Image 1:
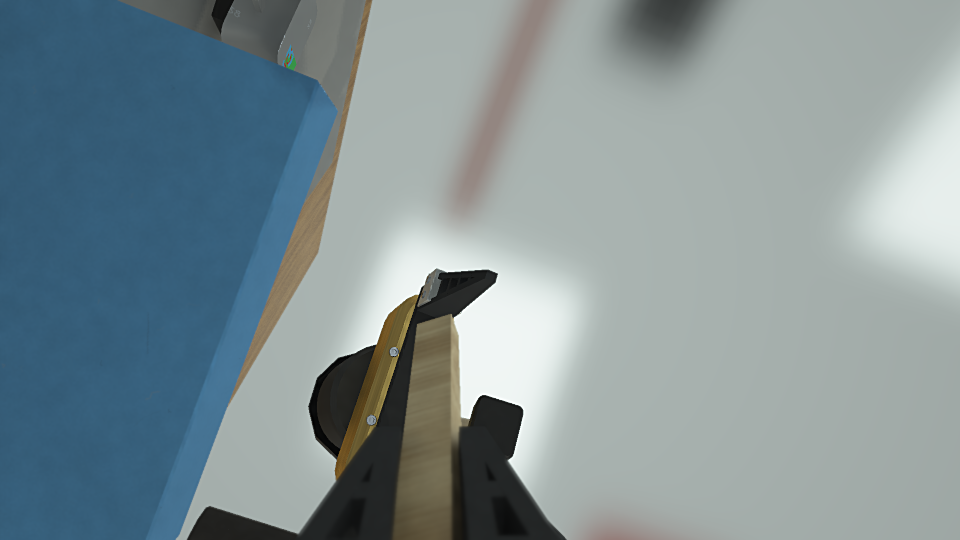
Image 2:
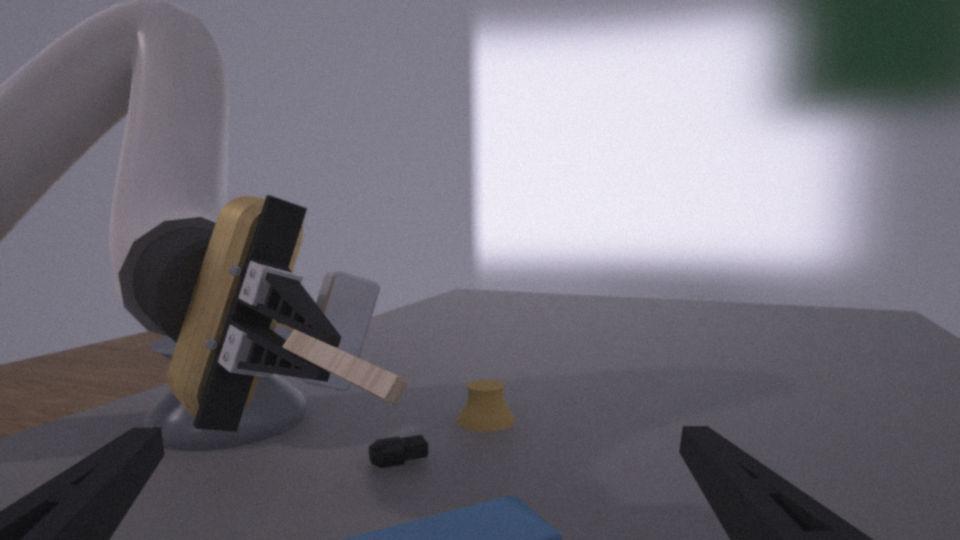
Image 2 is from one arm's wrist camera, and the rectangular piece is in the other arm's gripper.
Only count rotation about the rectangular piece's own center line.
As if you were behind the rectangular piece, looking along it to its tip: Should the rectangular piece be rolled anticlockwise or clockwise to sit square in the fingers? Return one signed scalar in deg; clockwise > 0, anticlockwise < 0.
+20

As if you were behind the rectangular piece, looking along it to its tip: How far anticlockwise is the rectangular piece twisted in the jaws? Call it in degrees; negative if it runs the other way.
+20

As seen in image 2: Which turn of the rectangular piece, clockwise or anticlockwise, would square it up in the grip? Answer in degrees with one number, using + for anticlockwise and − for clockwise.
+20
